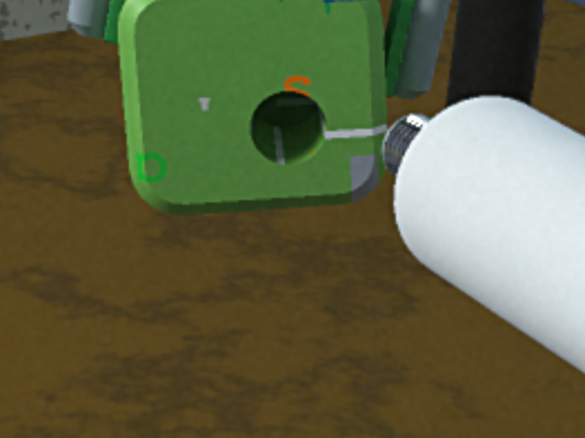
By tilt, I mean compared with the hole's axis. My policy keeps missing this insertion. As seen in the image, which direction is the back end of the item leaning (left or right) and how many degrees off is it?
Right, 16 degrees
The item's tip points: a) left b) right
a
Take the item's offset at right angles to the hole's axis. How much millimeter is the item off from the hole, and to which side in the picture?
16.9 mm to the right
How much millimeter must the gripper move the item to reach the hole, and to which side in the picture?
16.9 mm to the left
